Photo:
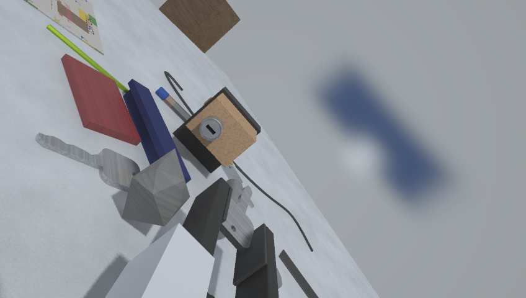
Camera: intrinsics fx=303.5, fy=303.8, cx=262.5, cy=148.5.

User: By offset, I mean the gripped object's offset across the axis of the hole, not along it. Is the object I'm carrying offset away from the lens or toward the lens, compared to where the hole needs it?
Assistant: It's offset away from the lens.

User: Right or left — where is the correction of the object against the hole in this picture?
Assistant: Left

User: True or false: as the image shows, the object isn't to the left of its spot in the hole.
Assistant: True

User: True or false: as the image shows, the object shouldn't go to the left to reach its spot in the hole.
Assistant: False

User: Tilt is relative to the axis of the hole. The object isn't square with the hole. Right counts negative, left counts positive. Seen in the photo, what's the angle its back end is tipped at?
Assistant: 7°

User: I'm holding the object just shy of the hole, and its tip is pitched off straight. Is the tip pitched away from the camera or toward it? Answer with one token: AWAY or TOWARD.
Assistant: TOWARD

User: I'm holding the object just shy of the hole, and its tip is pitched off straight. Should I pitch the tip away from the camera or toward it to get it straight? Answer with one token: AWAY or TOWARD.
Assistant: AWAY

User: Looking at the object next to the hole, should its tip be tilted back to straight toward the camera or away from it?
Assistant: Its tip should be tilted back away from the camera.
